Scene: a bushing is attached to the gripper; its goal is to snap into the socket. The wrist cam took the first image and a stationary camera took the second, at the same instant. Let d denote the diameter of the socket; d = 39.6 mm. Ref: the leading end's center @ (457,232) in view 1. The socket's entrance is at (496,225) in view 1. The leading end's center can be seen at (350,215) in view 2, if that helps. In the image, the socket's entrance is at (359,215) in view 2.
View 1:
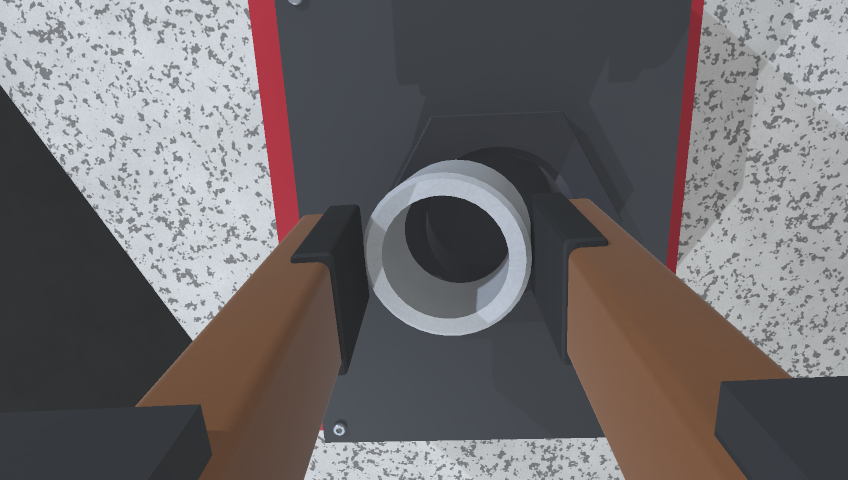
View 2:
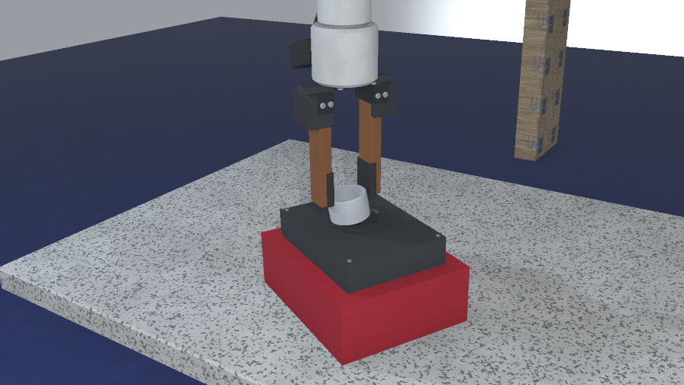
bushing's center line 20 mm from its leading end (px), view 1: (447,253)
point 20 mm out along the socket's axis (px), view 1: (505,247)
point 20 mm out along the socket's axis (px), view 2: (359,197)
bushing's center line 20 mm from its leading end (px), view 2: (346,197)
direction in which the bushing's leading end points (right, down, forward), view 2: [0.18, 0.89, 0.42]
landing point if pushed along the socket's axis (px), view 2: (350,218)
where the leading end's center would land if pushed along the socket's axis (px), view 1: (457,228)
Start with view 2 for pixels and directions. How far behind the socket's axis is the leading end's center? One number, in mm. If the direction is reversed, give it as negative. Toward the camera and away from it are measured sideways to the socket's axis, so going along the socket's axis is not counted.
-5.9
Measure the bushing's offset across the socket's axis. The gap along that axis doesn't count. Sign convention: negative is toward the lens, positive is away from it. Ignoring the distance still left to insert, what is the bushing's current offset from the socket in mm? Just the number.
-5.9
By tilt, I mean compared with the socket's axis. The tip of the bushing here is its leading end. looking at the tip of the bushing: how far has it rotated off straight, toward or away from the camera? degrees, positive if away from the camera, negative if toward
+3°
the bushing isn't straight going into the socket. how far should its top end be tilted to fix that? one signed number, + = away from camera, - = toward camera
+3°
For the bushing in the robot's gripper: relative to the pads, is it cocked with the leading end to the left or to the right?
right
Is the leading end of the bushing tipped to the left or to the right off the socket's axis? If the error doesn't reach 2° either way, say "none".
right
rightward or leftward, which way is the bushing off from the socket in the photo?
leftward
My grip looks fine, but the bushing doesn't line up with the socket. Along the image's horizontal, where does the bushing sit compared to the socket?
To the left of it.
